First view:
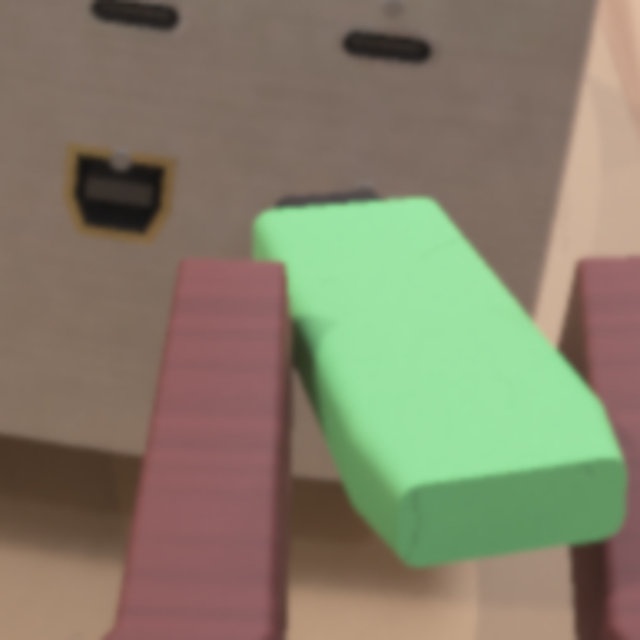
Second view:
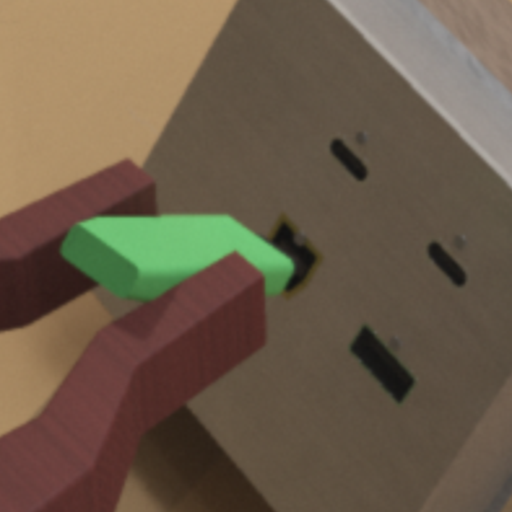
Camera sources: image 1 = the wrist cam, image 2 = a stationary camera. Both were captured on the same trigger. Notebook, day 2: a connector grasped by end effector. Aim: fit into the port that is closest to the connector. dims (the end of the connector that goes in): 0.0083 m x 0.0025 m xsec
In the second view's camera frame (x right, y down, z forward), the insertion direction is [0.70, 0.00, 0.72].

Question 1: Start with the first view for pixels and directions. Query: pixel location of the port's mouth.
(387, 47)
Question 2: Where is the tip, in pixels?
(327, 208)
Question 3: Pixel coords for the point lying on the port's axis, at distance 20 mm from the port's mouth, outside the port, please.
(390, 140)
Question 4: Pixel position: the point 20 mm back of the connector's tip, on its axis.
(387, 307)
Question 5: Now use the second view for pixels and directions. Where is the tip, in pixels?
(275, 254)
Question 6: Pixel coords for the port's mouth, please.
(446, 264)
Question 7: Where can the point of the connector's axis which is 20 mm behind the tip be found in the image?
(205, 257)
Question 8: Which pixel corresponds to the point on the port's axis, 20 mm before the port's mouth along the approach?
(355, 269)
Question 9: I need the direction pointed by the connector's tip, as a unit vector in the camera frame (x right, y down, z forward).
[0.49, 0.02, 0.87]
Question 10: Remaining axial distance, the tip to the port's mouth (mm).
31.5 mm
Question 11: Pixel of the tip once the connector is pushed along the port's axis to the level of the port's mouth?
(423, 246)
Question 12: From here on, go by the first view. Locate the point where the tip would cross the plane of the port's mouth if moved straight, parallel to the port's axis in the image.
(334, 48)
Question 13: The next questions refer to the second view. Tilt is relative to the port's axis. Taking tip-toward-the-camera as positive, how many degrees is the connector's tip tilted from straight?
-15 degrees
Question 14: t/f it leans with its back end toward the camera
true
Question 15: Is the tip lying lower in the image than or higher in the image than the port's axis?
higher
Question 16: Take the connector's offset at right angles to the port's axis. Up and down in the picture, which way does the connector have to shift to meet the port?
Down
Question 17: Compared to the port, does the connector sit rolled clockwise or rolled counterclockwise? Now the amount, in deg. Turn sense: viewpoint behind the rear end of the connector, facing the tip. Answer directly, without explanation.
8° counterclockwise
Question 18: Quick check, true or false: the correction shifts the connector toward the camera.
True
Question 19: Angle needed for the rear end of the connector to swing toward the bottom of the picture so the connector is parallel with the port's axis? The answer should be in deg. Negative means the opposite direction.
0
